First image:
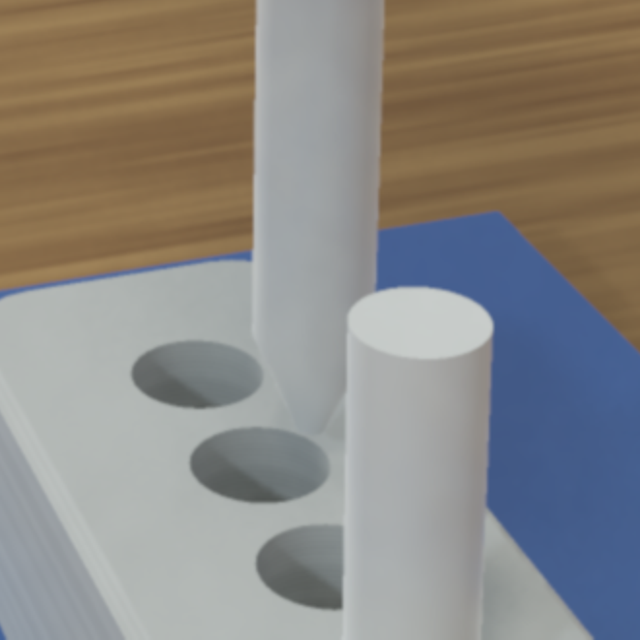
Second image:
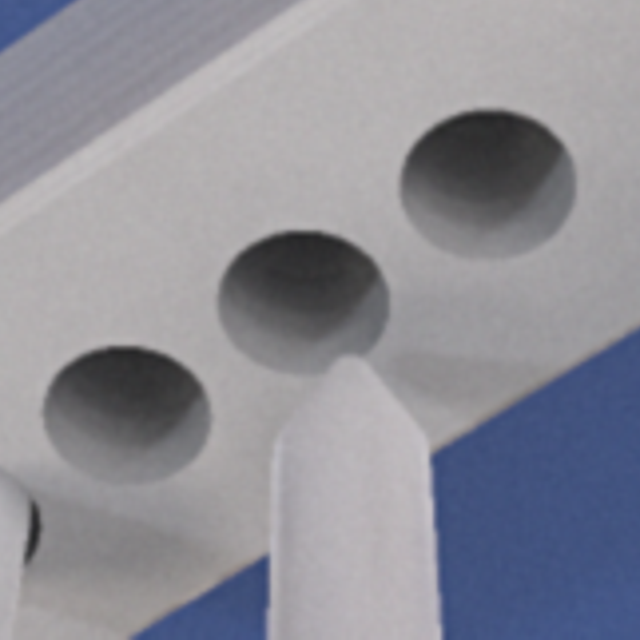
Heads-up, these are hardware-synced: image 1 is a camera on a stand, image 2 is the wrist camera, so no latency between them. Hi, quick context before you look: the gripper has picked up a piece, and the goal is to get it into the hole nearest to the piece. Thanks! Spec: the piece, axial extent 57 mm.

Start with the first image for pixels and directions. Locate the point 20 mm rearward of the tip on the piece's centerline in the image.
[315, 222]

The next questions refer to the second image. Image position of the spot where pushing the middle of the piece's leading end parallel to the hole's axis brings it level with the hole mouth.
[349, 347]

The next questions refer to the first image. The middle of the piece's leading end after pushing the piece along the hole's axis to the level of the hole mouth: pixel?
[310, 453]

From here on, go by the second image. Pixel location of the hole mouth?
[303, 303]

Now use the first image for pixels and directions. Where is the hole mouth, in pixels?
[259, 464]

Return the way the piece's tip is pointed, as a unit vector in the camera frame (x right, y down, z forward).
[0.04, 0.93, 0.36]

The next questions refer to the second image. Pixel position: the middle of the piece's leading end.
[349, 370]

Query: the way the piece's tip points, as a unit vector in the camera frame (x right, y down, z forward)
[0.02, -0.37, 0.93]

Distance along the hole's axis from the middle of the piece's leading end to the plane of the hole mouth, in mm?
2.6 mm

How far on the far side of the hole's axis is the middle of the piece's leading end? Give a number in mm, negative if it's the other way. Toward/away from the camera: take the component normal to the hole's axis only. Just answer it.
3.6

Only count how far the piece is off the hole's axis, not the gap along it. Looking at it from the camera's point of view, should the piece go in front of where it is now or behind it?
front

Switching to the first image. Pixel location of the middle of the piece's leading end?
[311, 427]

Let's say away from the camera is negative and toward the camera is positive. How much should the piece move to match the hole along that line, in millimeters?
+2.1 mm

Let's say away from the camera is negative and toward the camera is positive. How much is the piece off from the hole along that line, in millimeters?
-2.1 mm

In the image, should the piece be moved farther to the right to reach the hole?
No

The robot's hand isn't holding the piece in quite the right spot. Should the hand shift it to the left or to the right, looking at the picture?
It should shift it to the left.
